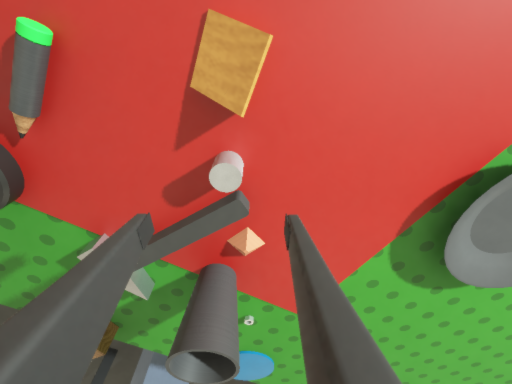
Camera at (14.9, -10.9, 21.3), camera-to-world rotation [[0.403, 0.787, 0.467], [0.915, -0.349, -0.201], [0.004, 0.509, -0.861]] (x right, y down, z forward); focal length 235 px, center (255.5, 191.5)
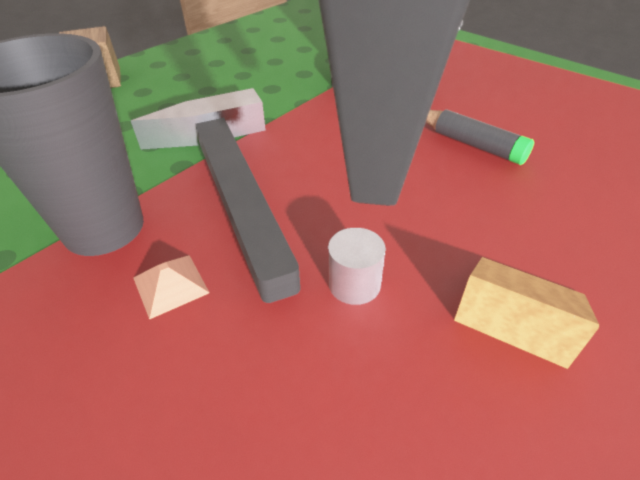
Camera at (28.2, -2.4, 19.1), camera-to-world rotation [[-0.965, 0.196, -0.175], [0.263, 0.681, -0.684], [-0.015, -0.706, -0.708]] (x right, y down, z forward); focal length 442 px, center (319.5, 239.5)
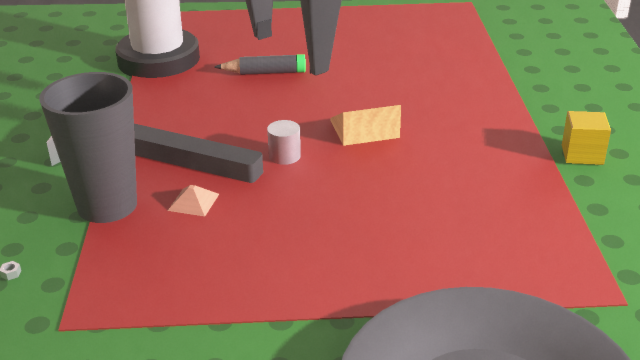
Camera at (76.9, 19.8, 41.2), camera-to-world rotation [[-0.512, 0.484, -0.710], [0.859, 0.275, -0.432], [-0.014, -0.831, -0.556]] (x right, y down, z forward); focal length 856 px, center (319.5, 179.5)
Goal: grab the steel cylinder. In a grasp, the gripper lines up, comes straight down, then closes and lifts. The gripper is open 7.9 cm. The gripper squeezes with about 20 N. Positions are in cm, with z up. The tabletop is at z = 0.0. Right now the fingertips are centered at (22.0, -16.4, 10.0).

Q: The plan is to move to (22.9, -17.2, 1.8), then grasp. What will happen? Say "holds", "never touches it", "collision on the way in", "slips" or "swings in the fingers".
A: holds

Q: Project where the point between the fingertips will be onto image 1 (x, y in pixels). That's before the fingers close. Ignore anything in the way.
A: (226, 177)
